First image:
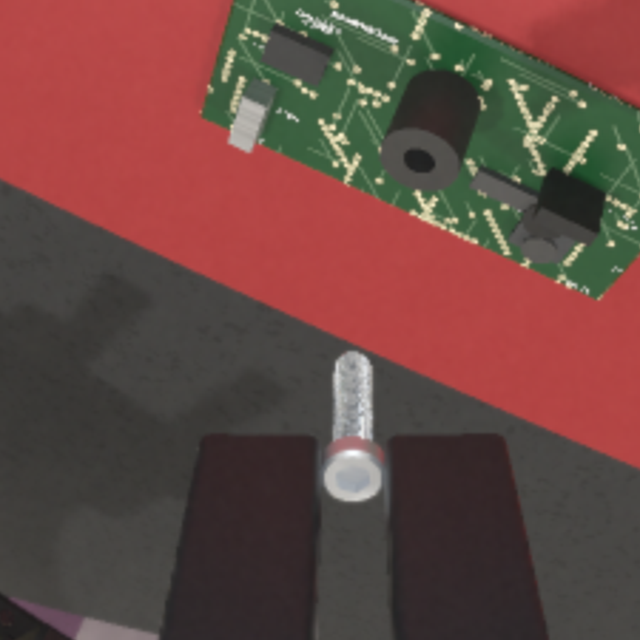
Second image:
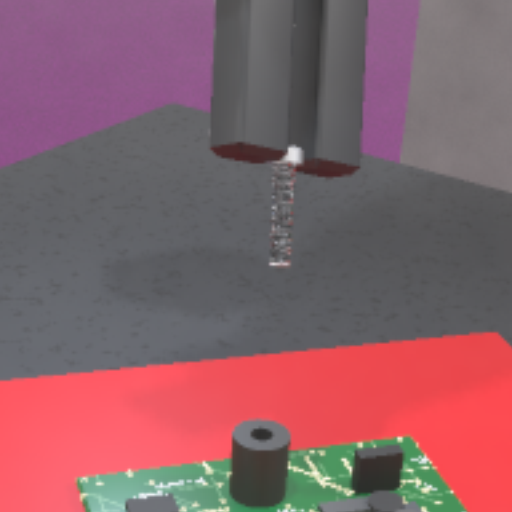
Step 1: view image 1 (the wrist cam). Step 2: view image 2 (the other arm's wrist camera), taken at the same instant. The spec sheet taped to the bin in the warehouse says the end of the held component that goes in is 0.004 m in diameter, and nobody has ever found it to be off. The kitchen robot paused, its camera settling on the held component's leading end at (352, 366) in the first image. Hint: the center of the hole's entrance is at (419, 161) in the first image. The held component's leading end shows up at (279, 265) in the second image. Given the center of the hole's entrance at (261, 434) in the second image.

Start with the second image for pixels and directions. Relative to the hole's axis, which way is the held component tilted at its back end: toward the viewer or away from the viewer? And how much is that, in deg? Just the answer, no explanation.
29° away

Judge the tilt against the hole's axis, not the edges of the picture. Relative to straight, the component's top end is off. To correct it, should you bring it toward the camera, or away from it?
toward

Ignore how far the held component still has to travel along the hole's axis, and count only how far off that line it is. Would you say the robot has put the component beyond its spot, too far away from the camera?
Yes

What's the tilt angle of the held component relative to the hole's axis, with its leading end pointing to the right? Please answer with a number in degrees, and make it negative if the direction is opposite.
2
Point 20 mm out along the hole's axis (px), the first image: (376, 269)
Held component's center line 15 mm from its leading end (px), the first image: (352, 445)
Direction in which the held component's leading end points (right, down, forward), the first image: [-0.01, -0.40, 0.92]
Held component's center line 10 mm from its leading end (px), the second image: (282, 208)
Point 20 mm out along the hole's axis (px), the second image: (268, 341)
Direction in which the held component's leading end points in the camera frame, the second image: [-0.04, 1.00, 0.06]
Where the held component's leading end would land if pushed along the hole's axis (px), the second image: (267, 431)
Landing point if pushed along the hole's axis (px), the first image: (430, 161)

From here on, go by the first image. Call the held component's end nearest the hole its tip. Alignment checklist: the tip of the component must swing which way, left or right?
right

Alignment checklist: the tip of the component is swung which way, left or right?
left
